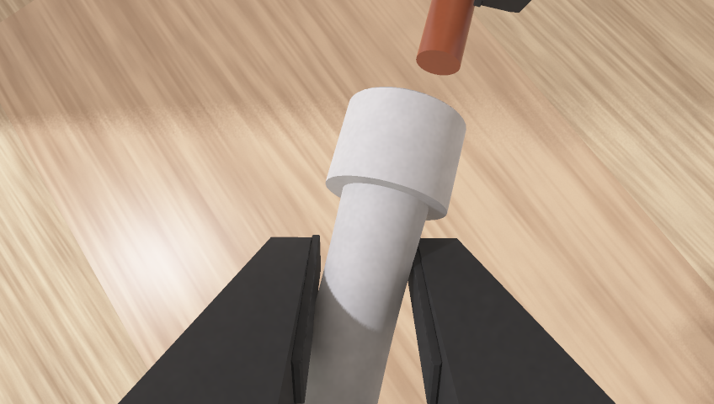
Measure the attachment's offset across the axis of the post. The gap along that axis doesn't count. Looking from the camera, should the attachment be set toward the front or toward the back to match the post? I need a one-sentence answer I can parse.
It should be set toward the back.
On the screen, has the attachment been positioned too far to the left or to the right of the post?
It has been positioned too far to the left.
